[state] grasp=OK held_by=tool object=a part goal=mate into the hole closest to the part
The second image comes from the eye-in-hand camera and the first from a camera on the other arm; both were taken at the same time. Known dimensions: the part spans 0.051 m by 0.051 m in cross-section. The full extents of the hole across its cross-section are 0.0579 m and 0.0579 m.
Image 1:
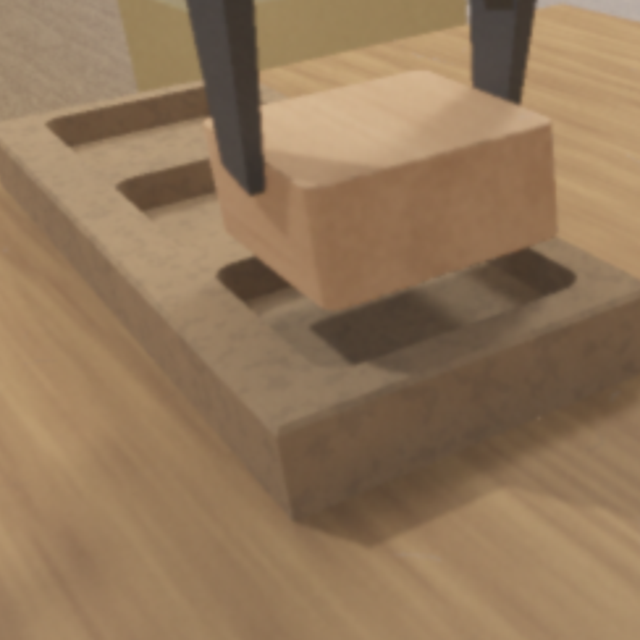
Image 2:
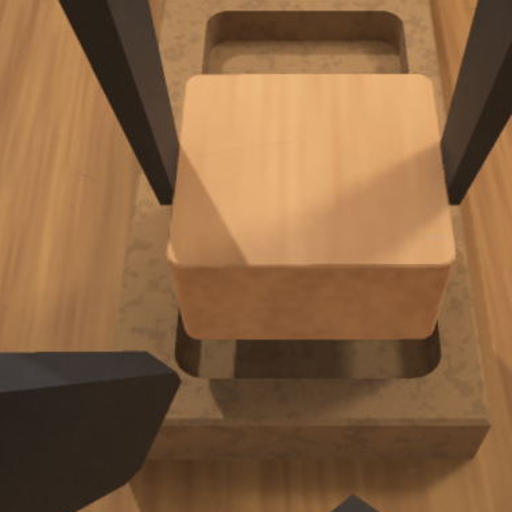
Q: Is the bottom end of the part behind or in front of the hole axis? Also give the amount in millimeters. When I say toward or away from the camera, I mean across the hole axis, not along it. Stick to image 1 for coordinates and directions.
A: in front, 0.2 mm

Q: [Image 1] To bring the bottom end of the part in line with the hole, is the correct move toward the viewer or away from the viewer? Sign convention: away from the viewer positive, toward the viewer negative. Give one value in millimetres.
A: 0.2

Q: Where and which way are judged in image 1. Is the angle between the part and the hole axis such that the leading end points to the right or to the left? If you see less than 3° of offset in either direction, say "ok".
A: ok

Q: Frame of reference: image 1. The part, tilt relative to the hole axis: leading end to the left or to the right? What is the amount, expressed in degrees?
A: 0°

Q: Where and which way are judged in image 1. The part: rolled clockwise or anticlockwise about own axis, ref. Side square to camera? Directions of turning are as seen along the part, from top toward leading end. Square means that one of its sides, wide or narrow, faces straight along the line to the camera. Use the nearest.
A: anticlockwise
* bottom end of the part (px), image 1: (388, 231)
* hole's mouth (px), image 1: (392, 275)
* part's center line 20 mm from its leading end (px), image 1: (375, 136)
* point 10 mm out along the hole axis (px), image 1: (387, 230)
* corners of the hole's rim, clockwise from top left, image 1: (205, 269), (442, 199), (590, 280), (325, 376)
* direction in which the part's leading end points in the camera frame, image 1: [0.05, 0.88, 0.48]
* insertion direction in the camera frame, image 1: [0.04, 0.88, 0.48]
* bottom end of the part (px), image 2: (308, 243)
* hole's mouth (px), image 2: (307, 270)
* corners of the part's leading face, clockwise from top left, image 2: (200, 160), (415, 160), (435, 340), (183, 340)
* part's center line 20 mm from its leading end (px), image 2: (309, 173)
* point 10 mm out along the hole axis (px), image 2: (307, 241)
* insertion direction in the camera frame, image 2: [0.00, 0.47, 0.88]
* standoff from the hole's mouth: 9.6 mm
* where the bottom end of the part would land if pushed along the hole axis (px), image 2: (307, 271)
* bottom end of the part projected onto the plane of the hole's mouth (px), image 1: (394, 275)
